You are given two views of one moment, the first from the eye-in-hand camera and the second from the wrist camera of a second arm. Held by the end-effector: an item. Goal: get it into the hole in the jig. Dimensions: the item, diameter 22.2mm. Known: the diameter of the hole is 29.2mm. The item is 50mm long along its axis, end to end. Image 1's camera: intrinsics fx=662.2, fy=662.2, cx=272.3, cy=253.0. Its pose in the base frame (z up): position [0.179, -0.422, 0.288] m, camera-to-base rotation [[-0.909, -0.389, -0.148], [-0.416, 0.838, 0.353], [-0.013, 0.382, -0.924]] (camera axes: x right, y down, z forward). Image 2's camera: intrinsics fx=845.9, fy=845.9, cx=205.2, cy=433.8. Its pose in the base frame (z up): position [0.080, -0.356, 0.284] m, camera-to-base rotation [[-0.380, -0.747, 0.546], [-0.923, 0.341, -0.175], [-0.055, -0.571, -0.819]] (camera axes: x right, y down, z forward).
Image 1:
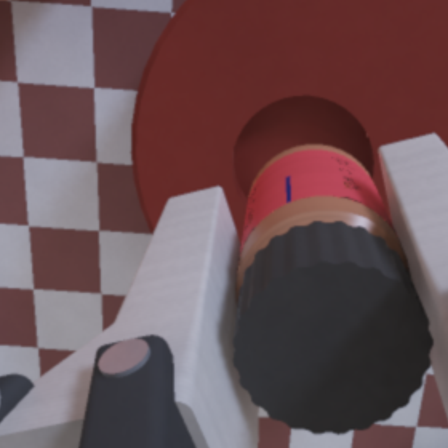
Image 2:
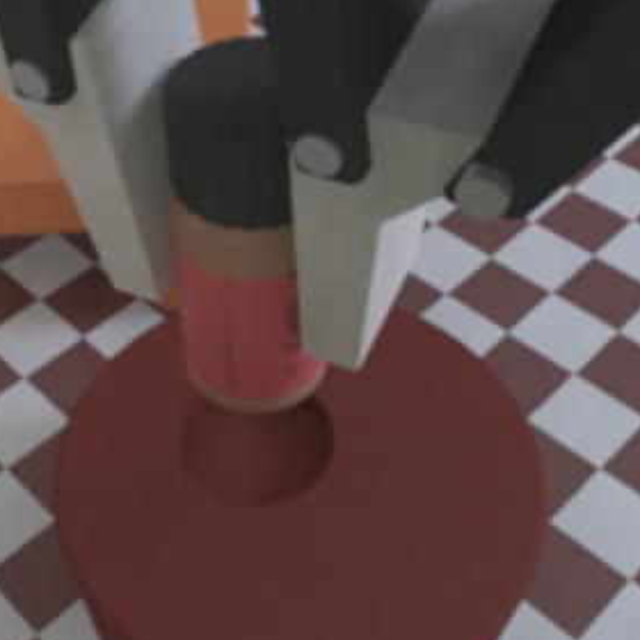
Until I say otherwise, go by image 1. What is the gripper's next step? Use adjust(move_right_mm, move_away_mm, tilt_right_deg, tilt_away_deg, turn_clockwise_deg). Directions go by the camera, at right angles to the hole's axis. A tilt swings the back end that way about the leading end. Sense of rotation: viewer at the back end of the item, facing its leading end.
adjust(-0.9, -0.7, 0, 0, 0)
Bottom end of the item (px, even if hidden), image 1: (312, 204)
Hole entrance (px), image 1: (302, 167)
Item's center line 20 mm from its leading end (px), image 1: (317, 247)
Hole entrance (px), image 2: (255, 437)
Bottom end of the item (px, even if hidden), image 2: (256, 364)
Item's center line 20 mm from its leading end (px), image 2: (255, 275)
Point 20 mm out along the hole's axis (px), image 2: (254, 367)
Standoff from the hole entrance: 22 mm
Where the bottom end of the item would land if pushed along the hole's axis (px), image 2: (256, 442)
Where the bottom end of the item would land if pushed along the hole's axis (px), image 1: (307, 170)
